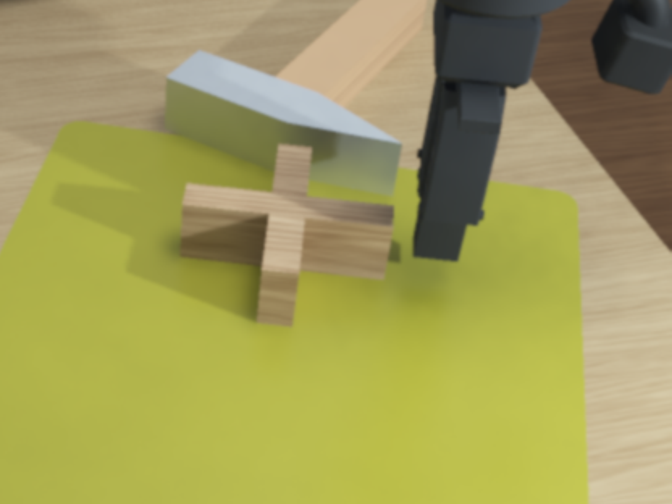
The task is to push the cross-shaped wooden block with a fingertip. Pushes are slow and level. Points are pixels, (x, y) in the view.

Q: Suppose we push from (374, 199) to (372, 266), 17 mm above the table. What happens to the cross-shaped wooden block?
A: It slides, and turns clockwise by about 35° (seen from above).

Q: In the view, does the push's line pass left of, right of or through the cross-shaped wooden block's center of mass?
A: Right of it

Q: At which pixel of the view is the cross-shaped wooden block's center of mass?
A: (285, 231)

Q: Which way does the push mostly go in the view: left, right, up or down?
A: down
